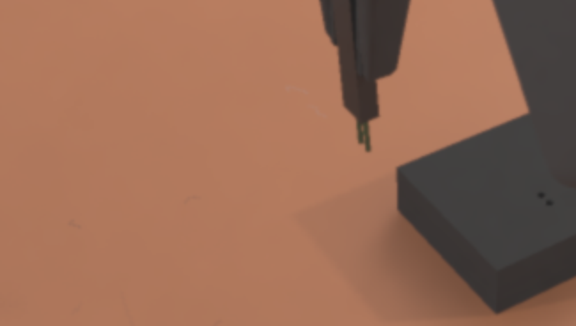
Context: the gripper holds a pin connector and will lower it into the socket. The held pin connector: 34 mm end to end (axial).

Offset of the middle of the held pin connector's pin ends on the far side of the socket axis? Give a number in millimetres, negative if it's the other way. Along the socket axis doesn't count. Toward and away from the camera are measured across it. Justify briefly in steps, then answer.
Tip at (364, 146), socket at (545, 198)
Gap along the axis ≈ 21.4 mm
Pushed straight in, it lands at (368, 241)
Its miss has a component of 44.0 px towards the camera
Scale that way ≈ 3.77 px/mm
Offset = 44.0 / 3.77 = 11.7 mm
=> -11.7
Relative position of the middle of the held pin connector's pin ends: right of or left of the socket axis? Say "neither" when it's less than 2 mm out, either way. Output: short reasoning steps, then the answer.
Tip at (364, 146), socket at (545, 198)
Gap along the axis ≈ 21.4 mm
Pushed straight in, it lands at (368, 241)
Its miss has a component of 176.2 px left
Scale that way ≈ 5.62 px/mm
Offset = 176.2 / 5.62 = 31.4 mm
=> left
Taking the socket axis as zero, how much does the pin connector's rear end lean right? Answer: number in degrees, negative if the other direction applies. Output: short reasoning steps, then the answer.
Tip at (364, 146)
20 mm back along its center line: (355, 46)
If it were straight, that would be at (360, 47)
The difference has a component of 4.6 px left
At about 6.31 px/mm, that's 4.6 / 6.31 = 0.7 mm
Its rear end leans asin(0.7 / 20) = 2° that way, so its tip points right
=> -2
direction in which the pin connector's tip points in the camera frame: [0.05, 0.82, 0.57]
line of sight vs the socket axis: 49°
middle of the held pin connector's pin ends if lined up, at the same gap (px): (550, 104)
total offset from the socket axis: 33.5 mm
